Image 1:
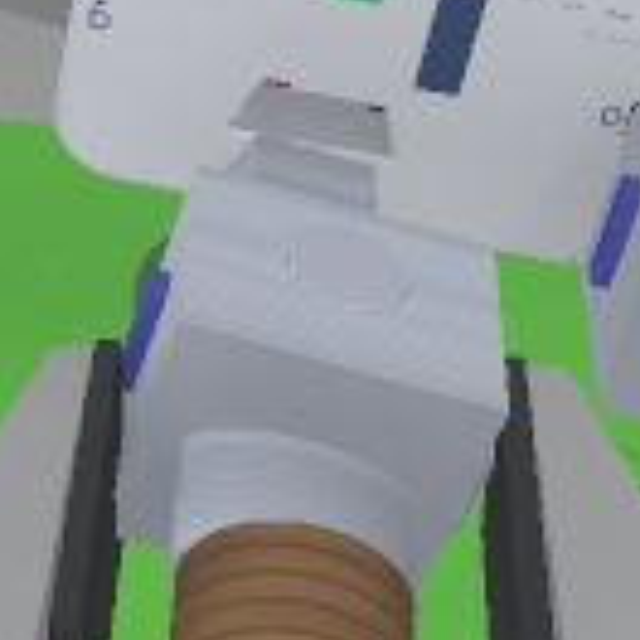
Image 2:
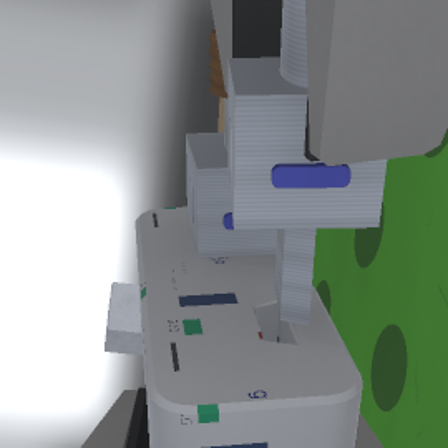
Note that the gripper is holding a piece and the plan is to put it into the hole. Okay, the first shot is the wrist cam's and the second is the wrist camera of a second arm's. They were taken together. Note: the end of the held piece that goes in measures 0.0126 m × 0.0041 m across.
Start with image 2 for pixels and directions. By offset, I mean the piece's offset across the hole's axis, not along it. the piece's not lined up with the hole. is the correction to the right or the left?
to the left
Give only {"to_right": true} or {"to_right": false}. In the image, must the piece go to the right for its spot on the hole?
{"to_right": false}
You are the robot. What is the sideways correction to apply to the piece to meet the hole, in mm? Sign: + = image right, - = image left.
-2 mm
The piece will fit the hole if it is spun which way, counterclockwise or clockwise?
counterclockwise
